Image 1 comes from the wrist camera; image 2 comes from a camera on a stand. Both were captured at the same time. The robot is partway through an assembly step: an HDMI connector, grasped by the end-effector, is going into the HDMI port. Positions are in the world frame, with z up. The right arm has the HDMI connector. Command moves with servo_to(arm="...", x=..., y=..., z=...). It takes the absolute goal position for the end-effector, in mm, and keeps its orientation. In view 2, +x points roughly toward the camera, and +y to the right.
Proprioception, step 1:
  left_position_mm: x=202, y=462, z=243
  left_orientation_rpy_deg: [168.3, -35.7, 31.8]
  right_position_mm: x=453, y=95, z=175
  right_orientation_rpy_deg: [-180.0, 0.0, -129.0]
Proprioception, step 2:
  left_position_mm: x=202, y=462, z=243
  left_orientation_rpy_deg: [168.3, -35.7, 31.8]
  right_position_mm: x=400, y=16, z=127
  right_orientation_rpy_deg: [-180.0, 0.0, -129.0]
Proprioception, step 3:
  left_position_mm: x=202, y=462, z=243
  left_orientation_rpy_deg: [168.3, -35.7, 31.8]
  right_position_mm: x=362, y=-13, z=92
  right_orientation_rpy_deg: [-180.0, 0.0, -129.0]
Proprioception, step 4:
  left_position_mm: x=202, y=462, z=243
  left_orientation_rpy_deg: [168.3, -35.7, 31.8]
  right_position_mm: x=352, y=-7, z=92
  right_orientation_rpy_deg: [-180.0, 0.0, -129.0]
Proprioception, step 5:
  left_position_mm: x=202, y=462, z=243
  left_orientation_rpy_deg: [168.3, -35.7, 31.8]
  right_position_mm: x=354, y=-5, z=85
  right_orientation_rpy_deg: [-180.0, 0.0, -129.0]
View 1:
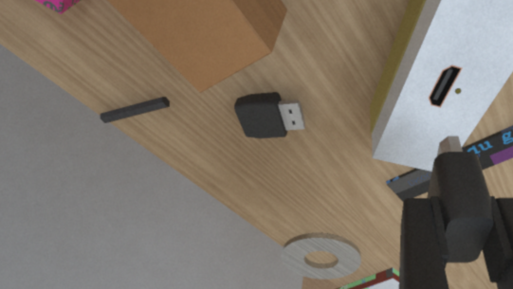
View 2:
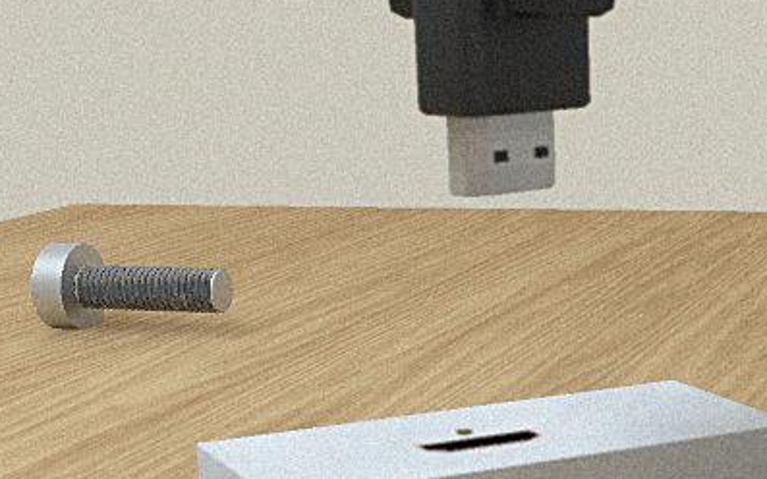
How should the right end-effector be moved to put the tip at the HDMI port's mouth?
servo_to(arm="right", x=354, y=-9, z=55)

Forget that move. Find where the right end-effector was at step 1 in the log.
x=453, y=95, z=175

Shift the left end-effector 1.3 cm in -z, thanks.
servo_to(arm="left", x=202, y=462, z=230)

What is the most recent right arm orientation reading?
[-180.0, 0.0, -129.0]
